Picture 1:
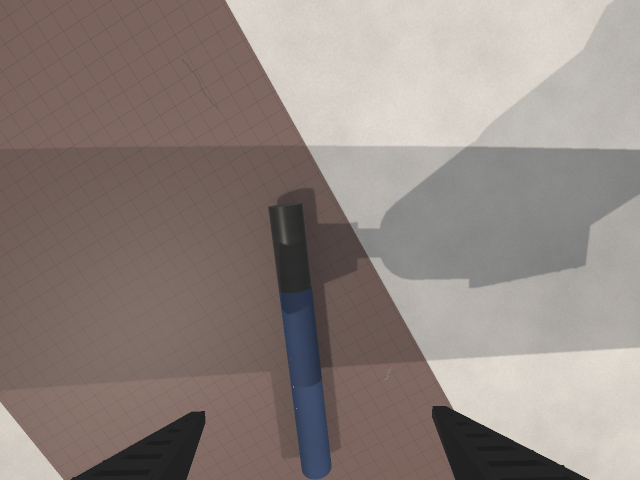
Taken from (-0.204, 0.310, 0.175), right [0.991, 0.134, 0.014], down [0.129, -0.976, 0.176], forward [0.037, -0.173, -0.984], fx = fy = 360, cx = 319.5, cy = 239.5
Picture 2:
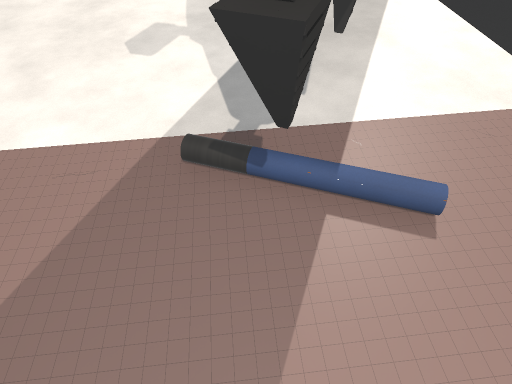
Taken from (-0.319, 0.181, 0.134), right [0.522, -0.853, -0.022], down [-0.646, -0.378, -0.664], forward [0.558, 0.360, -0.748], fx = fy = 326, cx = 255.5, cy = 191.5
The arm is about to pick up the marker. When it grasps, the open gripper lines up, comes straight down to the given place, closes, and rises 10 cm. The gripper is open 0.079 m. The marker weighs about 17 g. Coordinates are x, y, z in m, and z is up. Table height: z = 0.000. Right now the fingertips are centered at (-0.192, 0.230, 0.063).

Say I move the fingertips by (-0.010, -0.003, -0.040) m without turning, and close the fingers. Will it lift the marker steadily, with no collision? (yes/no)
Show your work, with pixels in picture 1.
Open fingertips: (209, 362) and (382, 358)
Their height above the table: 0.023 m
Way in: clear.
Between the pads: nothing. They close 0.007 m short of it.
Answer: no
